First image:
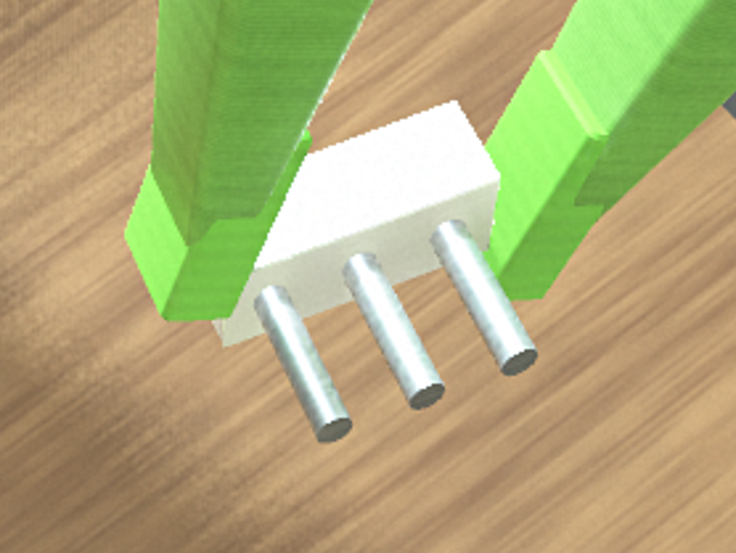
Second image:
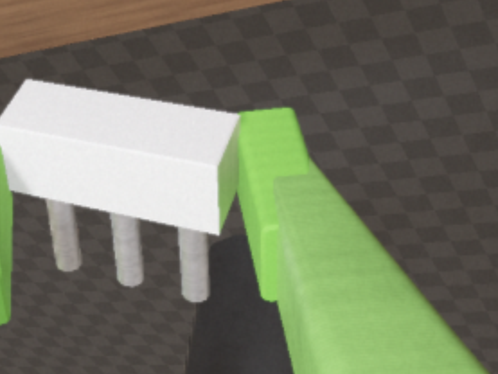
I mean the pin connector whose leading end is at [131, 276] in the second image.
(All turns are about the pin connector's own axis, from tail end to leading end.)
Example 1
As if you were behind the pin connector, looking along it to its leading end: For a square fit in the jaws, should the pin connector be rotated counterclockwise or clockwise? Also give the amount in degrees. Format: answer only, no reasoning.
24.0° counterclockwise
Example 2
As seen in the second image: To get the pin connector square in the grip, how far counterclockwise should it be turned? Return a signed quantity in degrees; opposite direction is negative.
24.0
